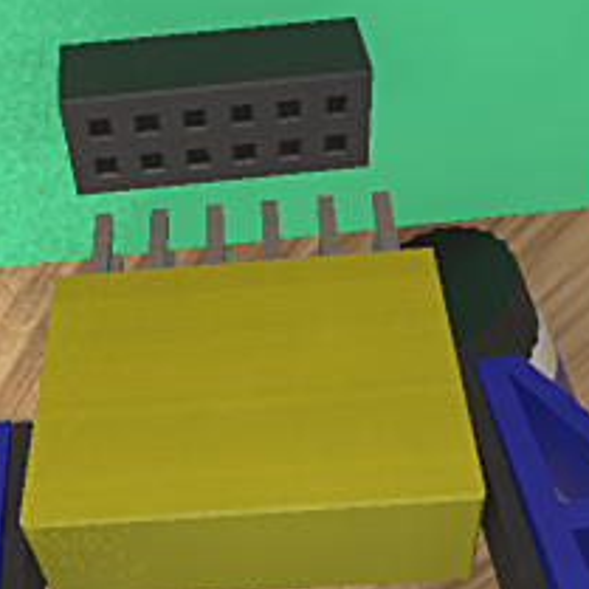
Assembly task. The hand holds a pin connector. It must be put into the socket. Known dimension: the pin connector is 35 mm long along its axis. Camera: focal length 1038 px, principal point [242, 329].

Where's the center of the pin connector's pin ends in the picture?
[244, 229]

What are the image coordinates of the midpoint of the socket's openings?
[220, 137]

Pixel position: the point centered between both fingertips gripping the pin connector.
[246, 416]

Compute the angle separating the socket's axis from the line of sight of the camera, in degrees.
36

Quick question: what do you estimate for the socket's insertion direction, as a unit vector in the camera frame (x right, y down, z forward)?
[-0.10, -0.72, 0.68]

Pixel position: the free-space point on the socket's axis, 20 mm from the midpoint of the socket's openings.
[237, 262]

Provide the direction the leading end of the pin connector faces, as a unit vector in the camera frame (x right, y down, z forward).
[-0.02, -0.73, 0.68]

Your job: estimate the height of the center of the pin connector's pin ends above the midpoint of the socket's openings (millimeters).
19

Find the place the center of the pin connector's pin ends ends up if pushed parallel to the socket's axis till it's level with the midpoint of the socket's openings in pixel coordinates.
[226, 111]

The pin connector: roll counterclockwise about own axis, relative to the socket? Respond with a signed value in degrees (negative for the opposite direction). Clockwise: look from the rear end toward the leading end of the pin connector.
2

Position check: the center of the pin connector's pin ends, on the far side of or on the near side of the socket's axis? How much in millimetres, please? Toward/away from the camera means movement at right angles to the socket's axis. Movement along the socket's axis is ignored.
3 mm to the near side

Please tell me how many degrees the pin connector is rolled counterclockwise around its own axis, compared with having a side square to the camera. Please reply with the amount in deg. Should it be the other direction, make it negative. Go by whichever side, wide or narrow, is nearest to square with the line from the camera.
3

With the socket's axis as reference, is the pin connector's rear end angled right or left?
Left

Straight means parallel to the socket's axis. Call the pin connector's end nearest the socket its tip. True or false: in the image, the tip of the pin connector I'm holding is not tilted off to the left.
True
